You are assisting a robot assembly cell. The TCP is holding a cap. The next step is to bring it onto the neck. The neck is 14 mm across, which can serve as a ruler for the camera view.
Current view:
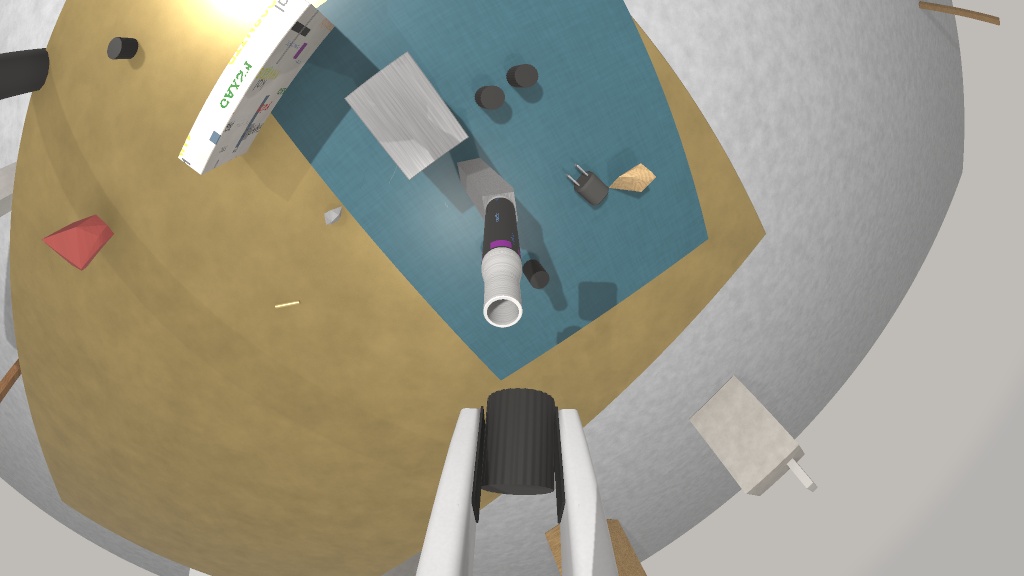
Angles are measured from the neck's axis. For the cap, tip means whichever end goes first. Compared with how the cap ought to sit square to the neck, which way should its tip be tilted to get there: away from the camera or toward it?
Away from the camera

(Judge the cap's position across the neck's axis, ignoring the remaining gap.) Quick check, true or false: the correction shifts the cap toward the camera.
True

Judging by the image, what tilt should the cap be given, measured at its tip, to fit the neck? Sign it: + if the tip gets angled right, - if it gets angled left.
-6°

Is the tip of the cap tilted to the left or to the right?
The tip is tilted to the right.

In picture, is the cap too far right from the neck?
Yes

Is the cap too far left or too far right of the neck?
right

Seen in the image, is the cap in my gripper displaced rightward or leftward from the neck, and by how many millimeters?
Rightward, 4.3 mm
